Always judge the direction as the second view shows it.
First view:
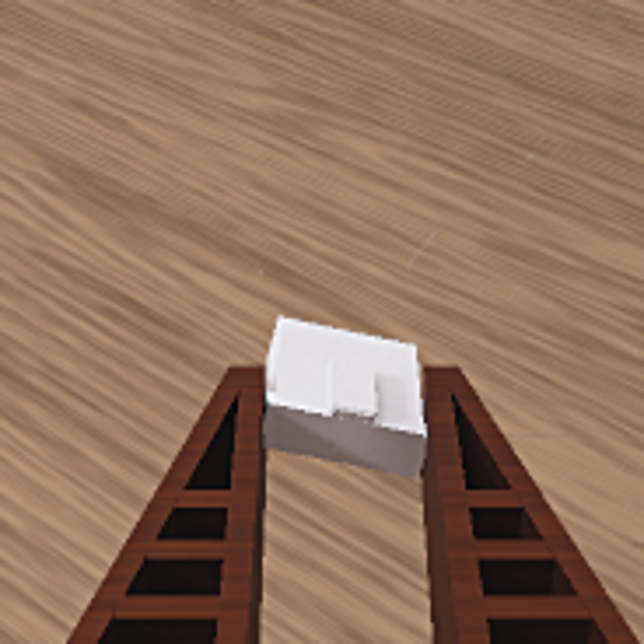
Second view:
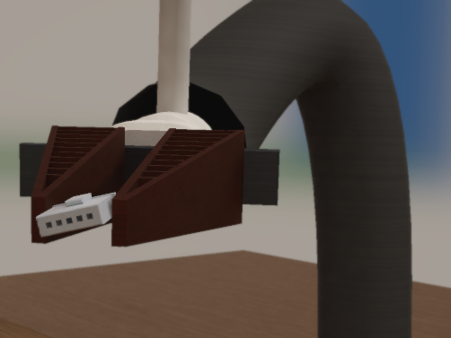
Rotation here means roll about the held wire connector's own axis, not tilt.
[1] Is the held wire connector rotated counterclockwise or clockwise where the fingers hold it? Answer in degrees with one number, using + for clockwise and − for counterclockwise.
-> -14
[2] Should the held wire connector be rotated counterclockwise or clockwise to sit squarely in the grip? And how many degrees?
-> clockwise, 14°
